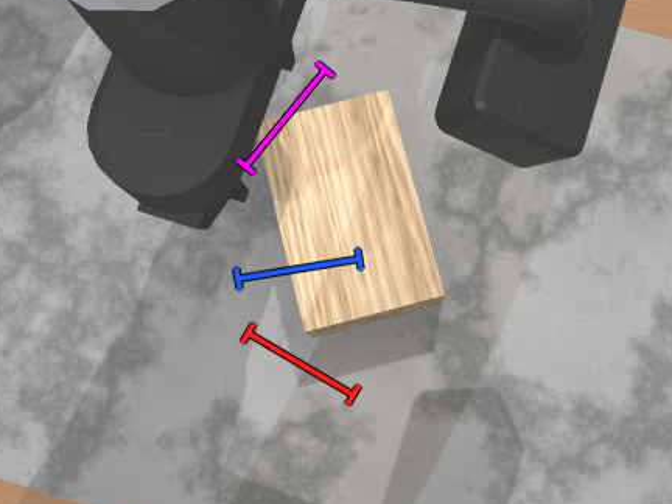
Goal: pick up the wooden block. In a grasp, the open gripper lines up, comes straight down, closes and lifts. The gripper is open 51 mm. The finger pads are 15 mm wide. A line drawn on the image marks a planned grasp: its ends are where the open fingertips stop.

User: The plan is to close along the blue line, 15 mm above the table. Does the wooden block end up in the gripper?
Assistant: No
